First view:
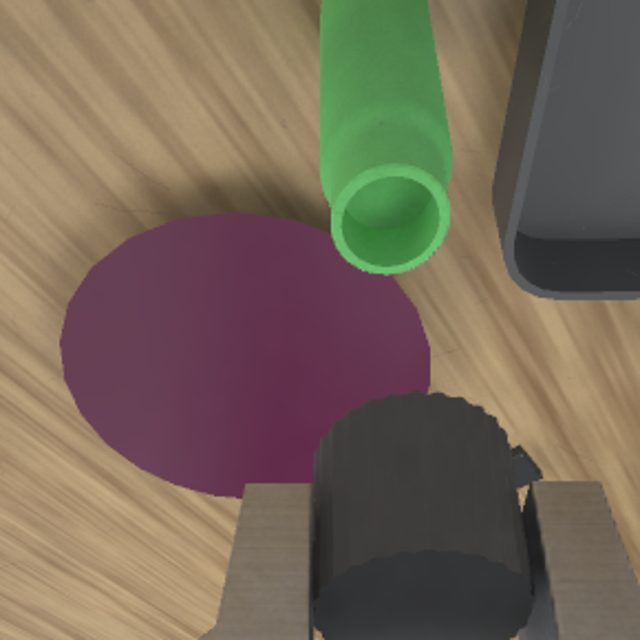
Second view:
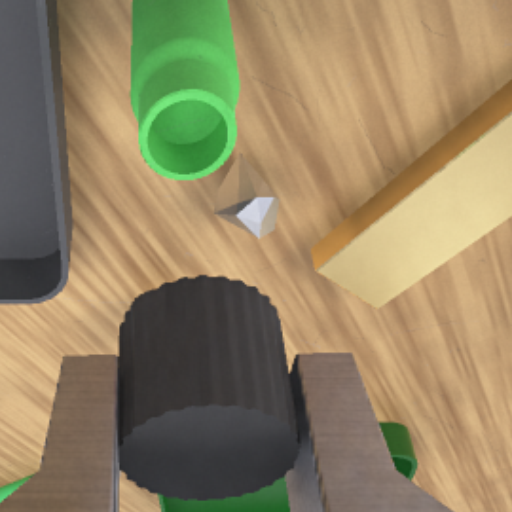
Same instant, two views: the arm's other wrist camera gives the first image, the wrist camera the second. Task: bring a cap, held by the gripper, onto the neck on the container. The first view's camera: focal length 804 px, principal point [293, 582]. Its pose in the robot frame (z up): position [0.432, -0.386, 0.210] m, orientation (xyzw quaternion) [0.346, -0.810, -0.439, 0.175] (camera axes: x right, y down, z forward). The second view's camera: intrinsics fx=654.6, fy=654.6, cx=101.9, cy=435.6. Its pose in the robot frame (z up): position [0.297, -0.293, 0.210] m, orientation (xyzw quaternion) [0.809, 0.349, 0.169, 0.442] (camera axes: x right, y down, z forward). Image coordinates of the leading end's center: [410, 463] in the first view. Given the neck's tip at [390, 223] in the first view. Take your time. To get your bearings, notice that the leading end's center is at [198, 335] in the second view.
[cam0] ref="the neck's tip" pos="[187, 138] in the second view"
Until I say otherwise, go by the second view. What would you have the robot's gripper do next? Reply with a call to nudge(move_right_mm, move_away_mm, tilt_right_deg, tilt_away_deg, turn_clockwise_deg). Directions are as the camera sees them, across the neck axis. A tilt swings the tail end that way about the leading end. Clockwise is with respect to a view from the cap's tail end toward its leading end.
nudge(0.2, 0.0, 0, 0, 0)
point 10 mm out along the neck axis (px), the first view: [393, 259]
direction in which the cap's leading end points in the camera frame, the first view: [0.03, -0.83, 0.55]
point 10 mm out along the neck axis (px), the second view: [189, 167]
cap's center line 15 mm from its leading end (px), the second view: [203, 409]
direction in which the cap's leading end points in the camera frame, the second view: [0.03, -0.83, 0.55]
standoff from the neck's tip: 55.1 mm
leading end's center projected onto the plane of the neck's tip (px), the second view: [186, 139]
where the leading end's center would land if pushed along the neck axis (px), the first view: [391, 223]
